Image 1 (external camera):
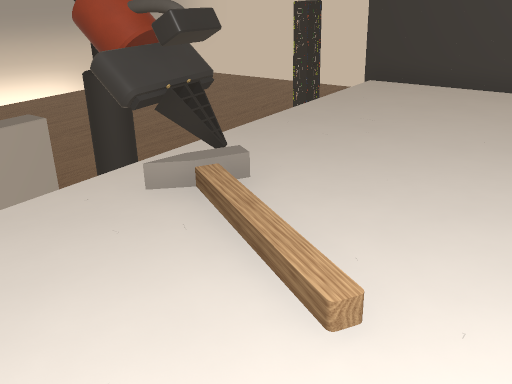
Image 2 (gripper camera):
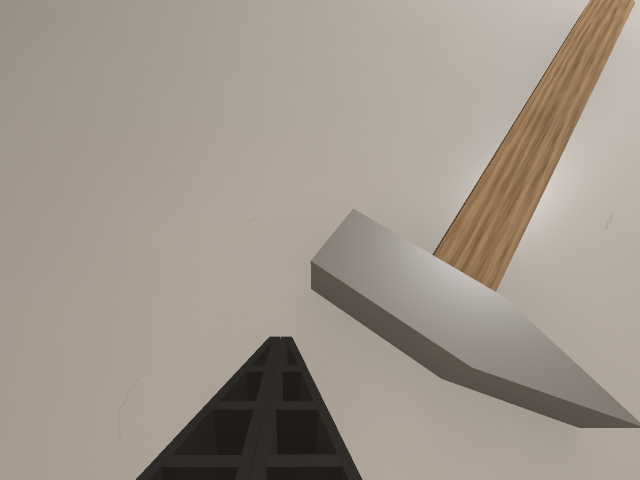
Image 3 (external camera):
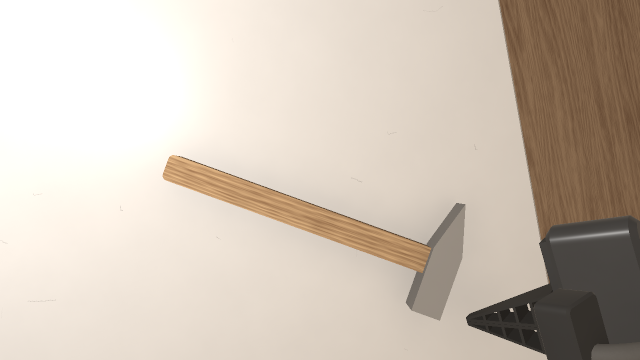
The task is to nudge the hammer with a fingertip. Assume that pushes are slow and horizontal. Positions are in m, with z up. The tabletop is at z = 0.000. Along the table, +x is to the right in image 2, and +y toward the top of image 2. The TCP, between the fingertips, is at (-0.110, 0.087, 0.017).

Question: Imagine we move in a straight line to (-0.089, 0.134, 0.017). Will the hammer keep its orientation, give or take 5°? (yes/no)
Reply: no
